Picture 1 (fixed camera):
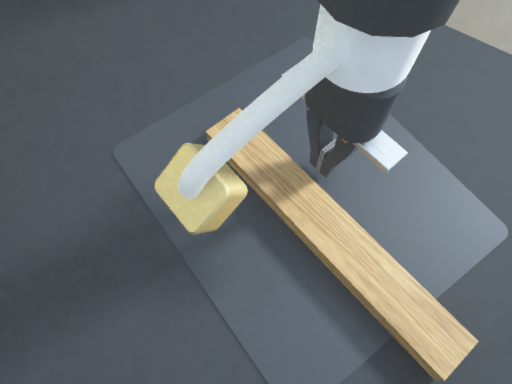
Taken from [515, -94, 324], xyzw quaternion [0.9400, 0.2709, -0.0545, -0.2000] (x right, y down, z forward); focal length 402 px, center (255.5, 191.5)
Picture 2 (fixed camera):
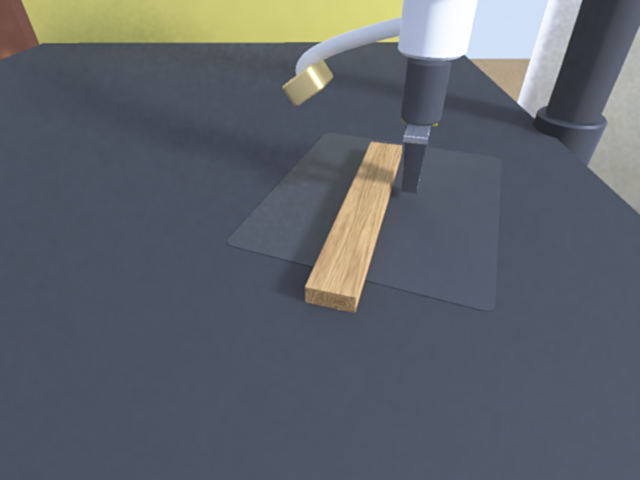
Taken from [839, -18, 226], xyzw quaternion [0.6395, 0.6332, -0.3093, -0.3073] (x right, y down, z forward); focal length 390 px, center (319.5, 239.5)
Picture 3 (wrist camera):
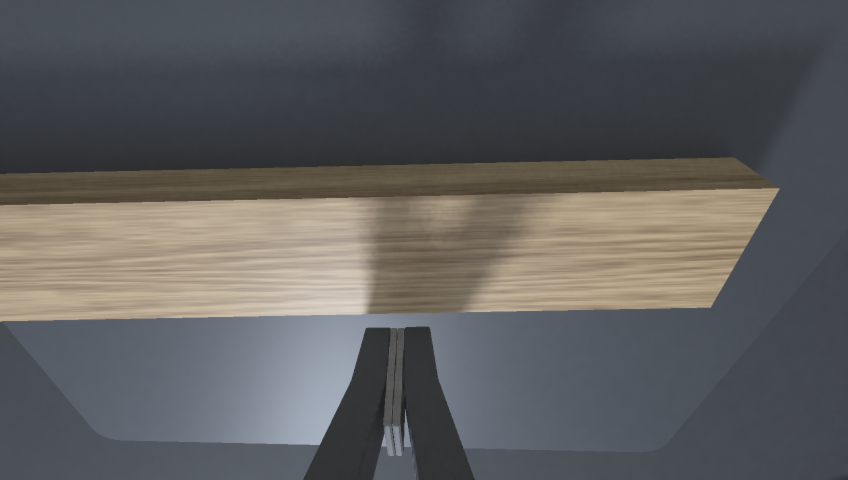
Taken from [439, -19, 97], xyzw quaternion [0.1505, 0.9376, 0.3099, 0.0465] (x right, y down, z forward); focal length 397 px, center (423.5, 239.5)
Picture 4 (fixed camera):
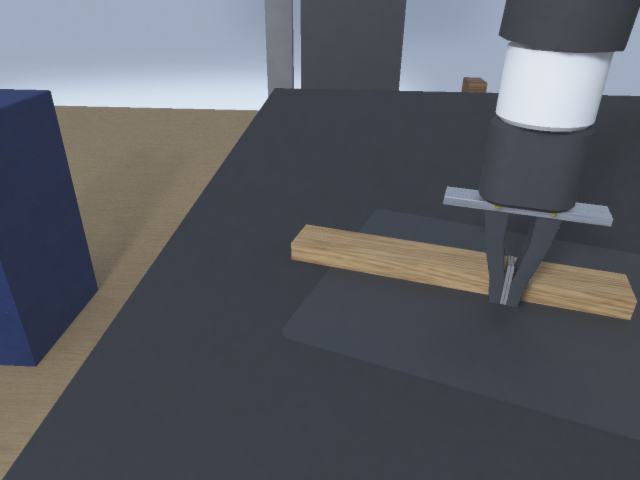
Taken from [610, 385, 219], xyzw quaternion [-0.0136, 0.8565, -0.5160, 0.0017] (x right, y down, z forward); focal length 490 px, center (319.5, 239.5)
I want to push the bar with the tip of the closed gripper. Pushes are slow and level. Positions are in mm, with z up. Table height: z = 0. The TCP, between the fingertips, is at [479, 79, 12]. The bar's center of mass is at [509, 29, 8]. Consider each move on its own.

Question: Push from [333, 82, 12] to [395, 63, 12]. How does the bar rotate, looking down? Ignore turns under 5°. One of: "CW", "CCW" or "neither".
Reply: neither

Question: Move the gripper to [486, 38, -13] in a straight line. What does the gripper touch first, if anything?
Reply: The bar

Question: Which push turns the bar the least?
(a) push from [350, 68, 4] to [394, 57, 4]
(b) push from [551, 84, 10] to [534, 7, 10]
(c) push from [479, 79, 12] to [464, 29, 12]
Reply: (a)

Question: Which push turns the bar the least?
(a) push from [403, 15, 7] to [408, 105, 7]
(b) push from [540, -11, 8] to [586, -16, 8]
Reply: (b)
